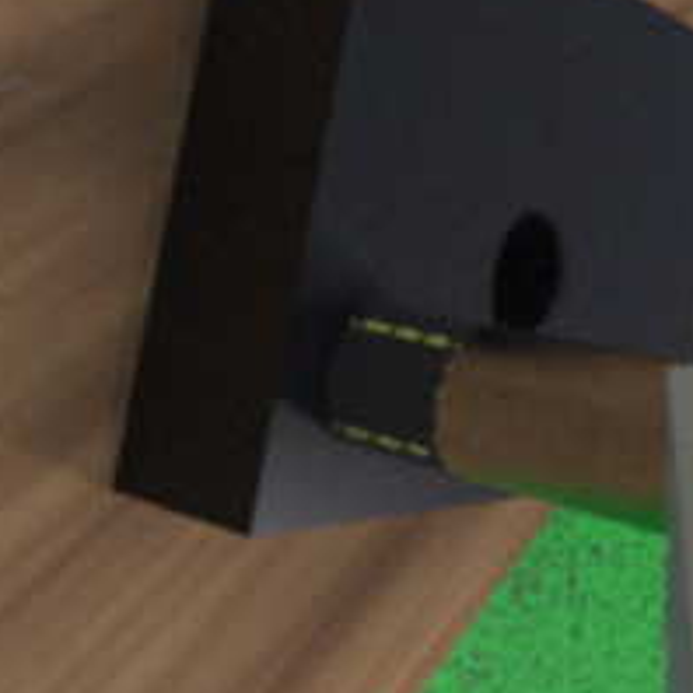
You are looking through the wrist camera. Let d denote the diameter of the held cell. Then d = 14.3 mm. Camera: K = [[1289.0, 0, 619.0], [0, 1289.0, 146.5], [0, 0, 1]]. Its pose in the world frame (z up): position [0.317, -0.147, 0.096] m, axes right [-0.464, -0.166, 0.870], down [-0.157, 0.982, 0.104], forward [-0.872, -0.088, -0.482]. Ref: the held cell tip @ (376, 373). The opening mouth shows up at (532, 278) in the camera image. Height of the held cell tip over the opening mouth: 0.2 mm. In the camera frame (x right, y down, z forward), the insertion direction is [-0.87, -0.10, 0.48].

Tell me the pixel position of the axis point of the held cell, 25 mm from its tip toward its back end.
(597, 428)
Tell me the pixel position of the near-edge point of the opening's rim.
(498, 268)
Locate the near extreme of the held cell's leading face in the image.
(327, 366)
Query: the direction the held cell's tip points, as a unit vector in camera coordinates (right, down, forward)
[-0.86, -0.11, 0.49]
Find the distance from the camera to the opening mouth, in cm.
14.9 cm
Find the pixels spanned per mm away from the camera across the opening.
4.6
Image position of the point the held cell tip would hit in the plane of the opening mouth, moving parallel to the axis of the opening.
(374, 372)
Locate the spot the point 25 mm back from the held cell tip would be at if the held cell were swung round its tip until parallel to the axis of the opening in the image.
(599, 427)
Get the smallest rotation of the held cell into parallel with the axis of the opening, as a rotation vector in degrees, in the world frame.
[0, -1, 0]
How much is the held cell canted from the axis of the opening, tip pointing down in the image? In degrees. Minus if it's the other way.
-0.3
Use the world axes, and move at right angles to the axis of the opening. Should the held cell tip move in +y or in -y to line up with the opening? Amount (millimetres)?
-y, 11 mm
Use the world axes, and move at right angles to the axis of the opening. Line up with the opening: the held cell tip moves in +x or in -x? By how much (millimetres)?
-x, 26 mm
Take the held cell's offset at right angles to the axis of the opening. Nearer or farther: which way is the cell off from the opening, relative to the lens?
Nearer
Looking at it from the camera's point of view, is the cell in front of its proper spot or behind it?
front
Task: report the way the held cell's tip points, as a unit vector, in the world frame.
[-0.01, 0.00, -1.00]
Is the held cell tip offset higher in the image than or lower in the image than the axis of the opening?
Lower
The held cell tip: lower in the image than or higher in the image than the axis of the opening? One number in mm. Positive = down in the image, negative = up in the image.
+13
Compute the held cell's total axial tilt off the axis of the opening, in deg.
0.6 degrees
